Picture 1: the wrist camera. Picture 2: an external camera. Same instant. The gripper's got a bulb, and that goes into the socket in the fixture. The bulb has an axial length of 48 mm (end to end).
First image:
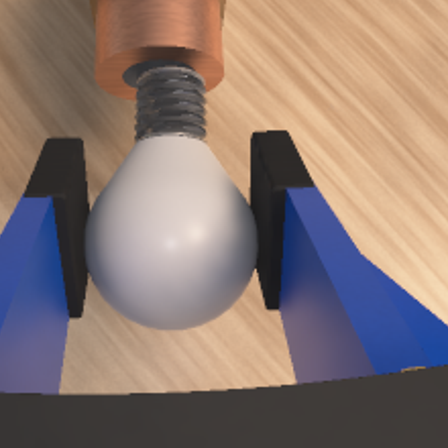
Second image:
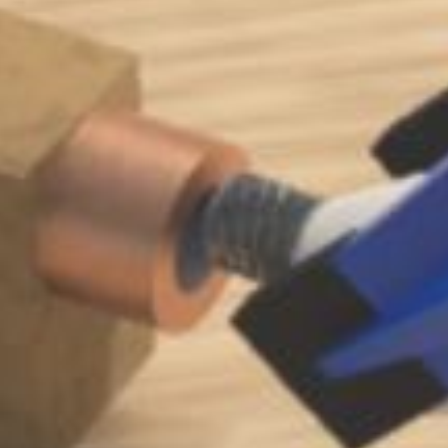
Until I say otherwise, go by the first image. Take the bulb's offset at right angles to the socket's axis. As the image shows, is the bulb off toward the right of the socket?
Yes
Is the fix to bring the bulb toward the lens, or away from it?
Away from the lens, 2.8 mm.
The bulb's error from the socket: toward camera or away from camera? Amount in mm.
Toward camera, 2.8 mm.
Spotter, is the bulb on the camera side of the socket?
Yes
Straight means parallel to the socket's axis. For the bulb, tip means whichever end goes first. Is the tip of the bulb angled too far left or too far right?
Too far right
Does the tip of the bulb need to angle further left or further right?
Further left
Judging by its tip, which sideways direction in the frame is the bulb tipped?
Right
